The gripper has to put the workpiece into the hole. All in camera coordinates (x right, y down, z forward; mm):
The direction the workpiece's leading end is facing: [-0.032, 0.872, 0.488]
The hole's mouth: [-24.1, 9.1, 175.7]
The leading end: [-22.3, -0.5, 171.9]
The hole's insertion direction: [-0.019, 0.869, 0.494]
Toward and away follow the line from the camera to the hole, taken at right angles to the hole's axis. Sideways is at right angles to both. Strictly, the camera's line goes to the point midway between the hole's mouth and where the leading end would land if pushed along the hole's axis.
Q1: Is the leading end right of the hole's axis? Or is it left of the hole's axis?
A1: Right
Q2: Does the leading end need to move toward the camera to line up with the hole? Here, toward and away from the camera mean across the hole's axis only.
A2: Yes
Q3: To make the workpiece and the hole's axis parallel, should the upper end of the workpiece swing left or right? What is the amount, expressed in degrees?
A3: Left, 0.8°
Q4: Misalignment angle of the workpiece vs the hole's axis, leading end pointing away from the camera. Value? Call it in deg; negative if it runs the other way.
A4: -0.2
